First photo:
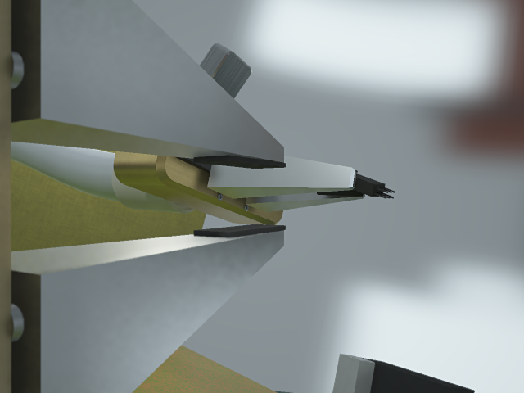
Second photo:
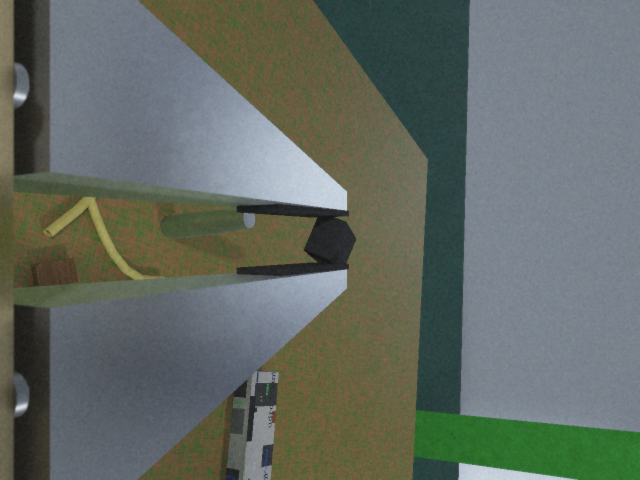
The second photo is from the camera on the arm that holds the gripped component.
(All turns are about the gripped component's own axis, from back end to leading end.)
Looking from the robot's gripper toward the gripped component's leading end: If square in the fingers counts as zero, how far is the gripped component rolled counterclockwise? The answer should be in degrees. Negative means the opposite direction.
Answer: -21.1

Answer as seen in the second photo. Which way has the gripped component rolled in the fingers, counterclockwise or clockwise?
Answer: Clockwise

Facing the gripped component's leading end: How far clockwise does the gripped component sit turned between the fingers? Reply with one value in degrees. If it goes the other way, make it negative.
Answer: -21.1
